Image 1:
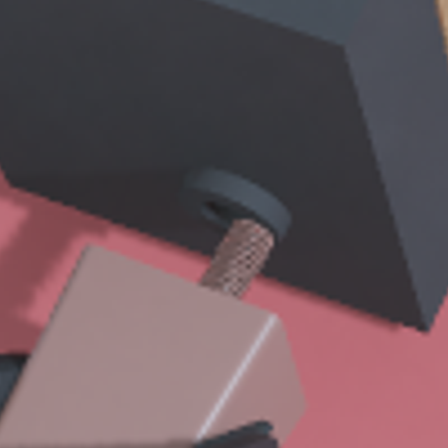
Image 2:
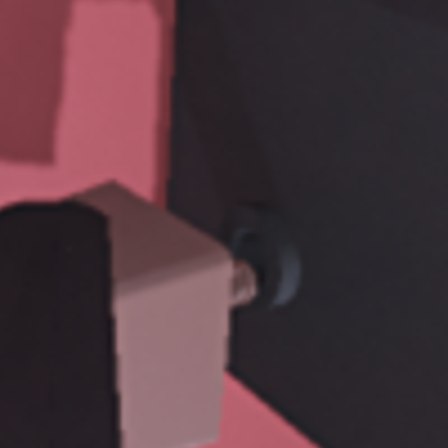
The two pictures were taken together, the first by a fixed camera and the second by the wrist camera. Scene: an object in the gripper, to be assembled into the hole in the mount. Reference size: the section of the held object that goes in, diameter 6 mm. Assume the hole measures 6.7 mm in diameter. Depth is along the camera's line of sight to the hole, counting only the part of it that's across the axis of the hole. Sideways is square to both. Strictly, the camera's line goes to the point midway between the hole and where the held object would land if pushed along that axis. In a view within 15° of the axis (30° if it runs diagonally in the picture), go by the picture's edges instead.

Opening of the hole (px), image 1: [228, 218]
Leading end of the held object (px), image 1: [254, 232]
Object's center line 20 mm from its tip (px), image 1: [175, 367]
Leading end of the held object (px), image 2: [243, 279]
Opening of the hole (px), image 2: [248, 256]
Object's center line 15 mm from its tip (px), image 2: [156, 306]
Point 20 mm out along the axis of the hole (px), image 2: [125, 291]
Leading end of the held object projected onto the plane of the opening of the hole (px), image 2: [245, 279]
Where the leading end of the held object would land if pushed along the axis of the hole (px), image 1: [255, 229]
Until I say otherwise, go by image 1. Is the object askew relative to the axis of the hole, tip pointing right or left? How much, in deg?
2.6° right
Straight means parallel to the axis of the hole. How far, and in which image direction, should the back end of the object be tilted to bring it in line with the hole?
2.6° to the right
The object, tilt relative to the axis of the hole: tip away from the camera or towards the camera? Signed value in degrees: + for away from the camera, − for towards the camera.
+2.9
